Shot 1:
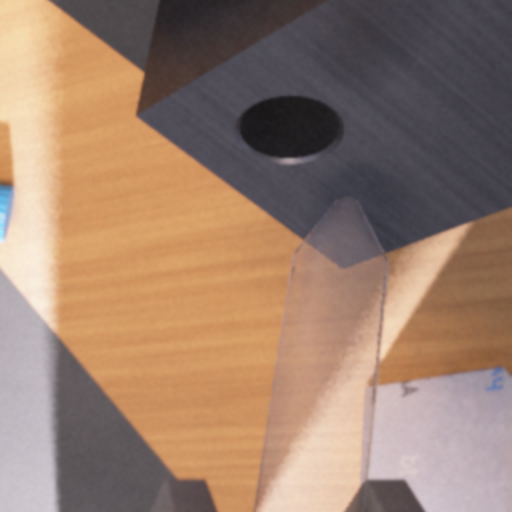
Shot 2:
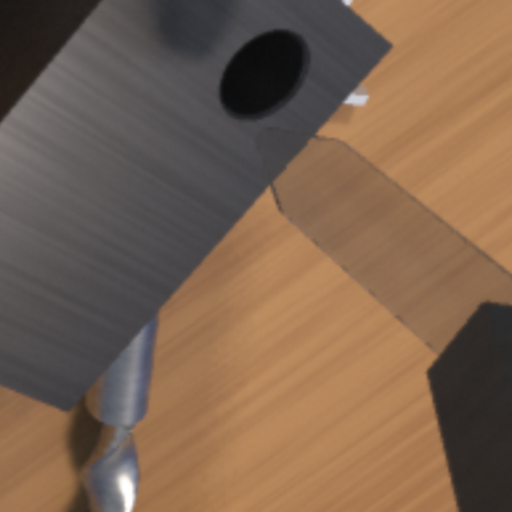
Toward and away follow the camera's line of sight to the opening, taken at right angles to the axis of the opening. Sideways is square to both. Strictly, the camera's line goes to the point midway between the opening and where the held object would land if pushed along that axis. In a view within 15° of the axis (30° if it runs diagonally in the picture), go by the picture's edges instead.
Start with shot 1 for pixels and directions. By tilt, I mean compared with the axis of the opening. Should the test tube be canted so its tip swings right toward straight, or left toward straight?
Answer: Left
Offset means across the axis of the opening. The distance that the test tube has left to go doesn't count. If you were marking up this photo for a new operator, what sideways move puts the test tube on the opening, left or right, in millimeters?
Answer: Left, 7.4 mm
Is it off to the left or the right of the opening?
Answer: right
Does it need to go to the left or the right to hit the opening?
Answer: left
